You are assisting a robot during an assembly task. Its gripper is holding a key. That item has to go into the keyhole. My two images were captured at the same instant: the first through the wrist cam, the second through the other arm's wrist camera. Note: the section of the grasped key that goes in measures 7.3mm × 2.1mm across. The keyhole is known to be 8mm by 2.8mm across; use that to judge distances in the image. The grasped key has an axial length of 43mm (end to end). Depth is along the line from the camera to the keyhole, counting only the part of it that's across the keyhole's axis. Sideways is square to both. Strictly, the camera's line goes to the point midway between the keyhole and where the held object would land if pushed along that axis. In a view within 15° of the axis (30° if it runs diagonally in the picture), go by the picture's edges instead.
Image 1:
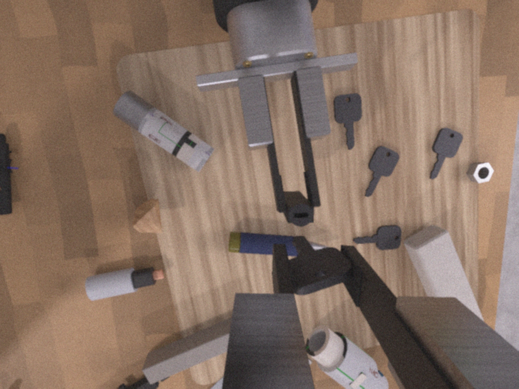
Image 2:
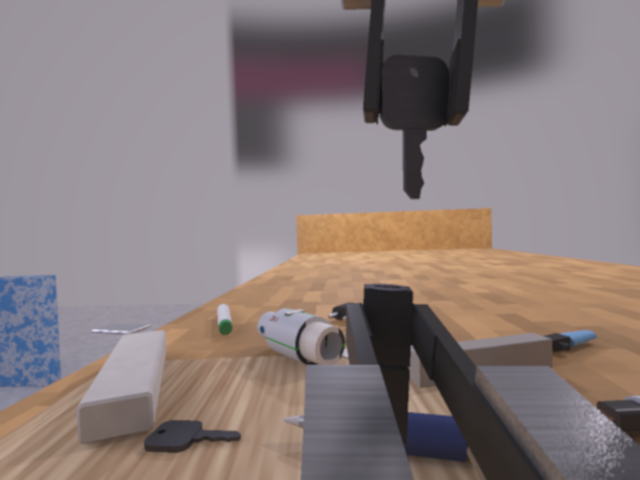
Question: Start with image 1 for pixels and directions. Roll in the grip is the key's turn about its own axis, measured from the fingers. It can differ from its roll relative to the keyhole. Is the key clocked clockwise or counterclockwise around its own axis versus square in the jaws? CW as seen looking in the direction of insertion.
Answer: Counterclockwise
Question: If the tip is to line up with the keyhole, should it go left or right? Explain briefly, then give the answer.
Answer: Tip at (295, 238), keyhole at (301, 215)
Gap along the axis ≈ 27.6 mm
Pushed straight in, it lands at (287, 220)
Its miss has a component of 14.6 px left
Scale that way ≈ 1.8 px/mm
Offset = 14.6 / 1.8 = 8.1 mm
So: Right
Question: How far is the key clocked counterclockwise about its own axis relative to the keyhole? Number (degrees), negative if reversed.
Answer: +17
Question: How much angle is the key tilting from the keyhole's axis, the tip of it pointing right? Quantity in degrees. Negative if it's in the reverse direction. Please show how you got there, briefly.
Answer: Tip at (295, 238)
30 mm back along its center line: (313, 265)
If it were straight, that would be at (309, 267)
The difference has a component of 4.6 px right
At about 2.75 px/mm, that's 4.6 / 2.75 = 1.7 mm
Its tail end leans asin(1.7 / 30) = 3° that way, so its tip points left
So: -3
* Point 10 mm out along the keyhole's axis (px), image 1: (304, 220)
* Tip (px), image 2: (415, 199)
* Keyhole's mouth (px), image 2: (387, 286)
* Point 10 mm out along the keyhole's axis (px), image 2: (388, 254)
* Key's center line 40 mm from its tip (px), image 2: (414, 69)
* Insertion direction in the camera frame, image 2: [-0.04, 1.00, 0.03]
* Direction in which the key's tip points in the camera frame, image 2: [0.02, 1.00, 0.04]
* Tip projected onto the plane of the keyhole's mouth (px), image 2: (411, 286)
